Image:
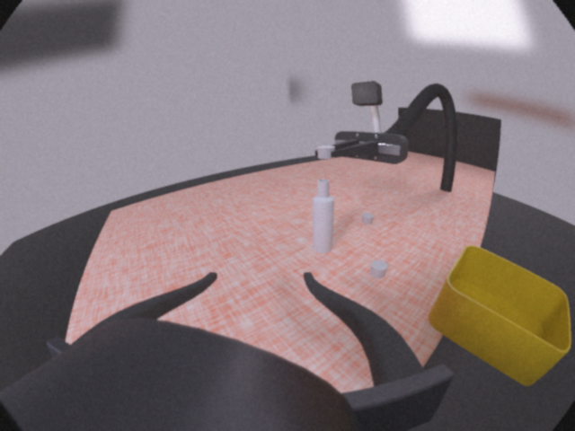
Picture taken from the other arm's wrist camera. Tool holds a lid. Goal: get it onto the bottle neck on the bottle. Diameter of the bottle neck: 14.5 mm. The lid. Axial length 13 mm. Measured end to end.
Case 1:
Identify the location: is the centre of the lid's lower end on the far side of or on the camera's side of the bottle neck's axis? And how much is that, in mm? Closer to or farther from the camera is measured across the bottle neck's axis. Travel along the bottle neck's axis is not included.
Hard to tell from this view: somewhere between 18 mm to the camera's side and 2 mm to the far side. A closer look or another angle would help.
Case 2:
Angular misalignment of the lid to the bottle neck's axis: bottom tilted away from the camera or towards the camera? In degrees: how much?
2° away
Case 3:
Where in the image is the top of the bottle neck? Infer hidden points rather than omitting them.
(323, 180)
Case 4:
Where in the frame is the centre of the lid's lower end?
(326, 157)
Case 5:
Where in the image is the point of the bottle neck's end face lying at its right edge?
(329, 180)
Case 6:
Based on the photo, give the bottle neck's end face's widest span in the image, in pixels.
12
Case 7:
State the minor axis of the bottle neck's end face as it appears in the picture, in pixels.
3
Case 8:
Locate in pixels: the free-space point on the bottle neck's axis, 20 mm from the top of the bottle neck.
(323, 164)
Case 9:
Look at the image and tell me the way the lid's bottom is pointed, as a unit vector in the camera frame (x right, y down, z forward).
[0.09, 0.90, 0.44]
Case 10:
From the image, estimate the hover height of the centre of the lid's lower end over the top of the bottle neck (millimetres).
30
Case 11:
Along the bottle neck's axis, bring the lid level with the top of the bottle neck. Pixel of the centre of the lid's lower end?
(326, 181)
